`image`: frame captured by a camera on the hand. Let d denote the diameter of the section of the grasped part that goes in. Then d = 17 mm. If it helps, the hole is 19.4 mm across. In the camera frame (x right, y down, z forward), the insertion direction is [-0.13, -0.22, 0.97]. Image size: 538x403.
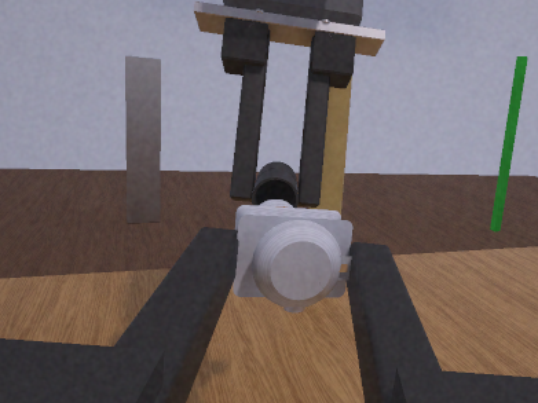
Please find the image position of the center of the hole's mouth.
(275, 199)
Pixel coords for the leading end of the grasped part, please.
(274, 221)
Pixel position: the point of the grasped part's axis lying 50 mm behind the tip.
(297, 264)
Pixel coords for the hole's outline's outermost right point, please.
(295, 199)
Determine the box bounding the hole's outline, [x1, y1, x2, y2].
[254, 179, 295, 219]
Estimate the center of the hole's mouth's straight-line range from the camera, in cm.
23.4 cm
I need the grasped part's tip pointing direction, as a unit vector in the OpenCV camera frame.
[-0.27, -0.17, 0.95]
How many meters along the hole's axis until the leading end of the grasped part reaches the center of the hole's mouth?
Can't tell exactly from nearly end-on: roughly 0.0500 to 0.0740 m. A side view would settle it.
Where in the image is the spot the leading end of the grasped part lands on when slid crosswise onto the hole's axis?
(272, 235)
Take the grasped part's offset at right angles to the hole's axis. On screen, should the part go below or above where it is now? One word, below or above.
below
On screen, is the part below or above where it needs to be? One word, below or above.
above
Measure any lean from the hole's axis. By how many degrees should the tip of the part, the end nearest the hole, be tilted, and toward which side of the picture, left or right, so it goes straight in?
8.1° to the right
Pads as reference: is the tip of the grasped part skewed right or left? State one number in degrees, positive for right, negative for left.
-11.0
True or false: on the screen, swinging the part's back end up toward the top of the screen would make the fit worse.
True
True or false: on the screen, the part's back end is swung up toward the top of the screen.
True
